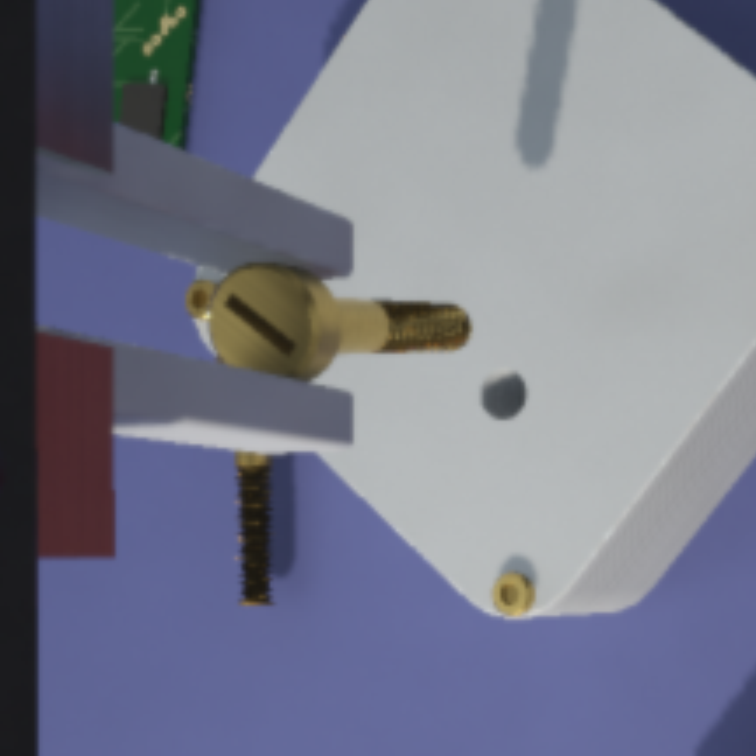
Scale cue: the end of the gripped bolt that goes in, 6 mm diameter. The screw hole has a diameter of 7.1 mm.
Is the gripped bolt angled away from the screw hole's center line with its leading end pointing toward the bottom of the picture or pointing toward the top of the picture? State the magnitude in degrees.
up, 7 degrees
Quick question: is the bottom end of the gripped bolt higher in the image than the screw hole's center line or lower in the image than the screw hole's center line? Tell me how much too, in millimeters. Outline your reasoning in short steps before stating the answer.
Leading end at [450, 327], screw hole at [503, 394]
Gap along the axis ≈ 17.1 mm
Pushed straight in, it lands at [518, 349]
Its miss has a component of 47.1 px toward the top of the picture
Scale that way ≈ 7.4 px/mm
Offset = 47.1 / 7.4 = 6.4 mm
So: higher, 6.4 mm
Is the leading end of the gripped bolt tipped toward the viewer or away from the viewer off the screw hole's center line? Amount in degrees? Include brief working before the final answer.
Leading end at [450, 327]
30 mm back along its center line: [331, 325]
If it were straight, that would be at [292, 276]
The difference has a component of 45.3 px toward the viewer
At about 8.22 px/mm, that's 45.3 / 8.22 = 5.5 mm
Its rear end leans asin(5.5 / 30) = 11° that way, so its leading end points away from the viewer
So: away, 11 degrees
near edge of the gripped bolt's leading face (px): [472, 333]
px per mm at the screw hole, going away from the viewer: 6.5
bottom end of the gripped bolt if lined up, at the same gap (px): [434, 376]
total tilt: 13 degrees
